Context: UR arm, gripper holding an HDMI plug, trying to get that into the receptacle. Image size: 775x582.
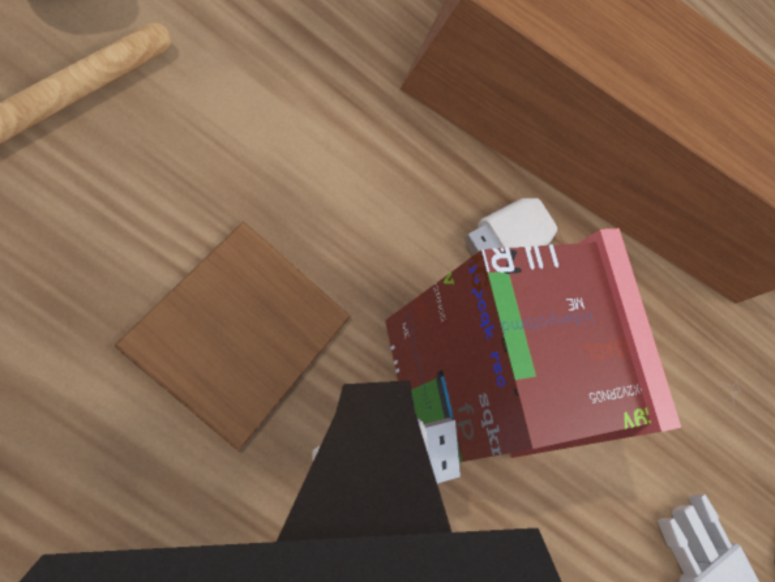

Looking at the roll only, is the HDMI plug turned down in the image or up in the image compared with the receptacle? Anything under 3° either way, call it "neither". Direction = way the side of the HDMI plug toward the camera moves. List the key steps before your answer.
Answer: Across its leading end, its midline runs from (450, 418) to (455, 473)
Matched to the receptacle, that would run from (445, 417) to (461, 474)
So it's rolled about 22° down in the image
So: down

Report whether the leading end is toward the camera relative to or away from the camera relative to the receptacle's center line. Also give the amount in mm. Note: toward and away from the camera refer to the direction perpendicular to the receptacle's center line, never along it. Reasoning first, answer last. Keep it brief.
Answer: Leading end at (453, 445), receptacle at (444, 397)
Gap along the axis ≈ 6.2 mm
Pushed straight in, it lands at (474, 441)
Its miss has a component of 21.3 px toward the camera
Scale that way ≈ 1.95 px/mm
Offset = 21.3 / 1.95 = 10.9 mm
So: toward, 10.9 mm
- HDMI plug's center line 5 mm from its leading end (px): (435, 450)
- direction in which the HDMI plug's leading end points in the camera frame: [0.89, -0.14, 0.43]
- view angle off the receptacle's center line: 61°
